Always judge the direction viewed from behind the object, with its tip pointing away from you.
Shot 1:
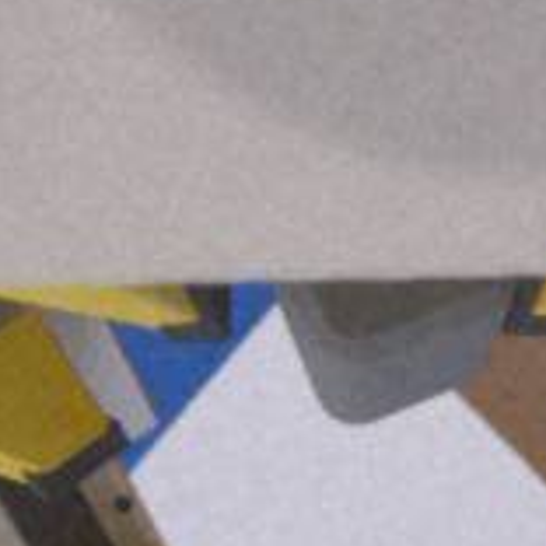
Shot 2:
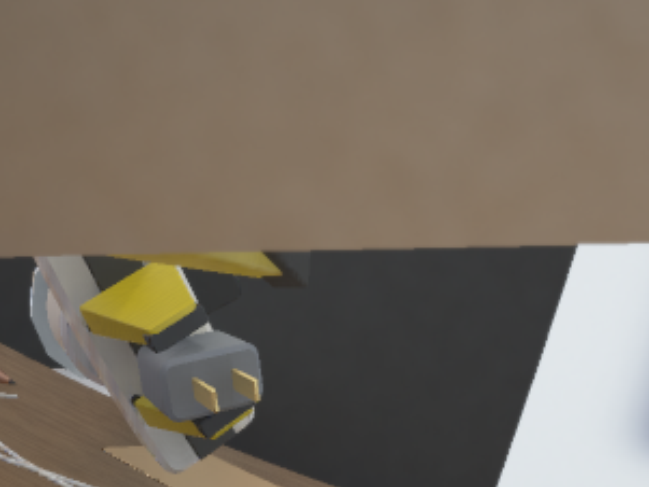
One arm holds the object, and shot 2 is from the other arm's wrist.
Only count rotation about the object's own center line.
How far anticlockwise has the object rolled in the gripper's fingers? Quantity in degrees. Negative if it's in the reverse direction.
21
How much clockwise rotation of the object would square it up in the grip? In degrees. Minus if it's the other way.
21
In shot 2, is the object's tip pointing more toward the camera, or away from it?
toward
